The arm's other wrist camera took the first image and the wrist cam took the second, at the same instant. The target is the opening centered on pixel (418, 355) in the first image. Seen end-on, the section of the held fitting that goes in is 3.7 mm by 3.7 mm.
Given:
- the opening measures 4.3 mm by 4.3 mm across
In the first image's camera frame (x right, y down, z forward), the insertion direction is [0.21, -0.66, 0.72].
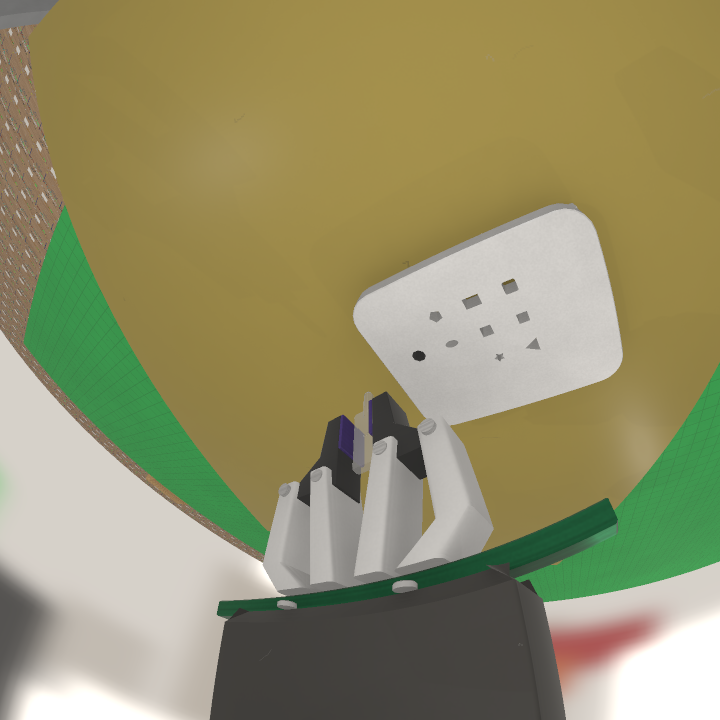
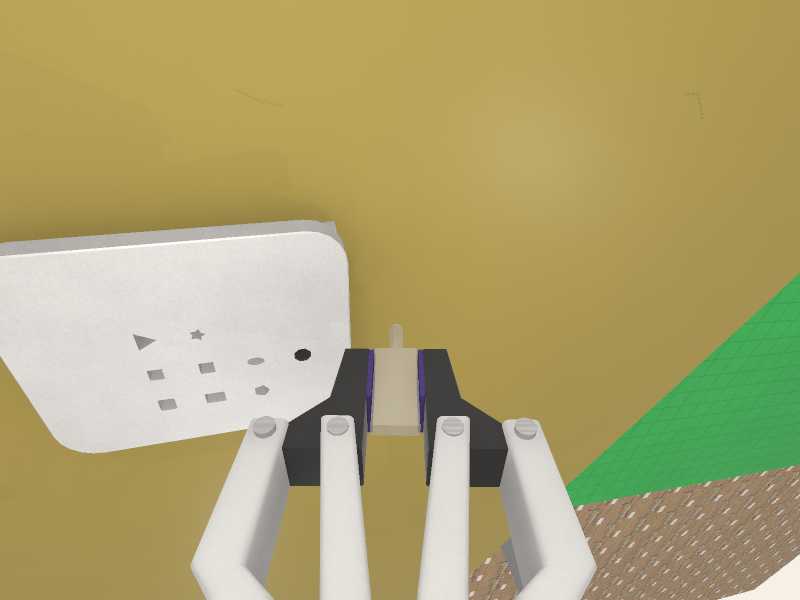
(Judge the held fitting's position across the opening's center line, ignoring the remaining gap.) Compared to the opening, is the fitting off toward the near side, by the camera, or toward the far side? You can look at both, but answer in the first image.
Toward the far side, 23.8 mm.
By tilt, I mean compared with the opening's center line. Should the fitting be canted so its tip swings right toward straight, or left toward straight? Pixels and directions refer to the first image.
Right
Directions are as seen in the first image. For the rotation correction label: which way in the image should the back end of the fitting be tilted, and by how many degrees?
Left, 11°
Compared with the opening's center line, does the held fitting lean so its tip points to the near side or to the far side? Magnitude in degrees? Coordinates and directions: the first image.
Far side, 8°
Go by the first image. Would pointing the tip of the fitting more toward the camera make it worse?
No
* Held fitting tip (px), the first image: (368, 394)
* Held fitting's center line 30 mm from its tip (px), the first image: (368, 450)
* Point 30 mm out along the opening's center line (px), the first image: (408, 419)
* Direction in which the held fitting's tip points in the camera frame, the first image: [0.00, -0.59, 0.81]
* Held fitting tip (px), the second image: (396, 327)
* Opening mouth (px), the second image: (302, 354)
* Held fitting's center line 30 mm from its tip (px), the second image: (395, 407)
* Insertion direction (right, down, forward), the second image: [-0.24, -0.60, 0.77]
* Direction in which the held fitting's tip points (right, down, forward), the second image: [0.00, -0.59, 0.81]
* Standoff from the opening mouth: 1.9 mm
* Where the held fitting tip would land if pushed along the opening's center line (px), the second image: (394, 323)
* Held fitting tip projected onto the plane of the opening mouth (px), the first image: (369, 390)
